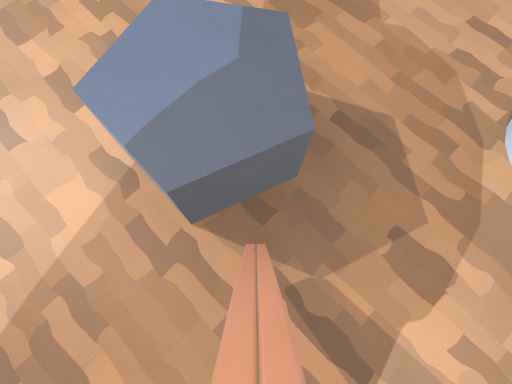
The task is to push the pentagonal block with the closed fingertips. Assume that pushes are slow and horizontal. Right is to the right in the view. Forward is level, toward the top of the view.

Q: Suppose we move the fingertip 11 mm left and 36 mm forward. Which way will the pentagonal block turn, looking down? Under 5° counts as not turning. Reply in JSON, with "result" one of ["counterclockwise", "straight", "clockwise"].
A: {"result": "straight"}

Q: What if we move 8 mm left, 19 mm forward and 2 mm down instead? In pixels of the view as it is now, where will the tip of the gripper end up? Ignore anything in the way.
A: (236, 207)
